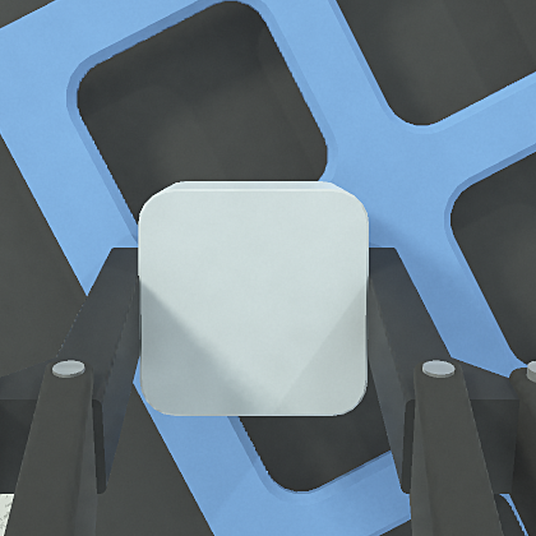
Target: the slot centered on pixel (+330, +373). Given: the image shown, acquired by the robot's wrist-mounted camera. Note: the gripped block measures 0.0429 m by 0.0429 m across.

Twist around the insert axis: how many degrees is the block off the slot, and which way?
27°, clockwise

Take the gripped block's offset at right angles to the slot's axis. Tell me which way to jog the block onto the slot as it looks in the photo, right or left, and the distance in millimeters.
Right, 18.4 millimeters

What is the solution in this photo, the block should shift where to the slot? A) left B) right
B

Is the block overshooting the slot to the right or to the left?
left

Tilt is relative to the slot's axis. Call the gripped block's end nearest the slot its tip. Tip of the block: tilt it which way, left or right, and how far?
3° to the left

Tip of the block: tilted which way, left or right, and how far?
3° to the right

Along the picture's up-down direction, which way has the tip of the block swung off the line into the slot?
Upward

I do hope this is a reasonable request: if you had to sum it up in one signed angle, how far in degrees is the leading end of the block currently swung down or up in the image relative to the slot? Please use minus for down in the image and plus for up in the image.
+2°

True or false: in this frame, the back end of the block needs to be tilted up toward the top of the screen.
True

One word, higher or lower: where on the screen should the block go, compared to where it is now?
lower

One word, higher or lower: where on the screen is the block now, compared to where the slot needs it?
higher

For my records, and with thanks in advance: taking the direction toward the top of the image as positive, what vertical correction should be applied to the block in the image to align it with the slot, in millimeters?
-23.5 mm
